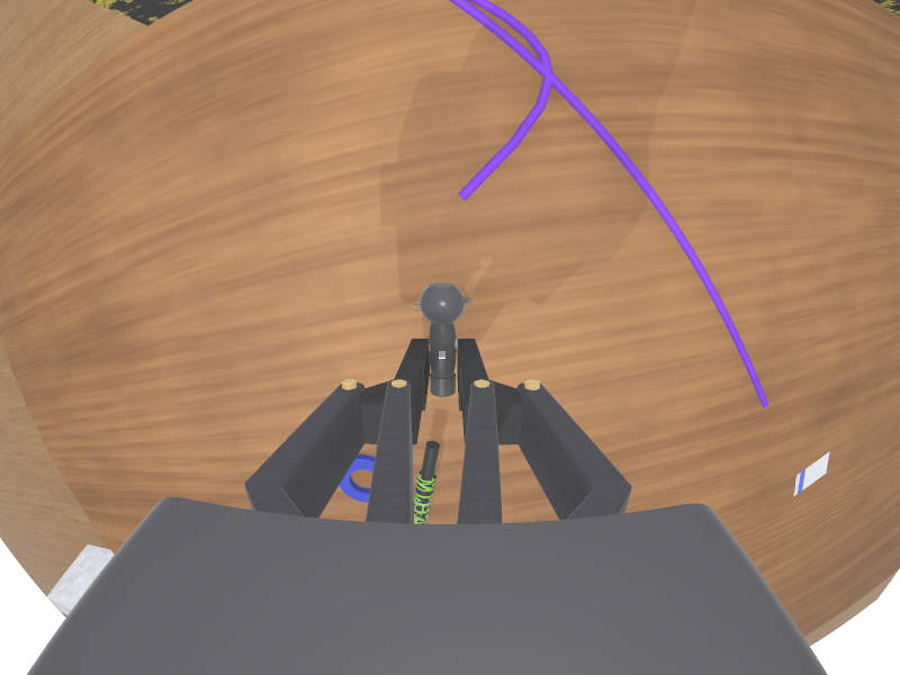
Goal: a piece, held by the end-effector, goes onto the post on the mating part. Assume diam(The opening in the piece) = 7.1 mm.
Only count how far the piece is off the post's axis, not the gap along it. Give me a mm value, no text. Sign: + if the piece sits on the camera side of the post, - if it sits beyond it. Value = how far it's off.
4.0

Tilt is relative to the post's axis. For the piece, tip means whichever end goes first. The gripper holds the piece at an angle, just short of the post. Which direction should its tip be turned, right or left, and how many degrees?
Left, 10 degrees
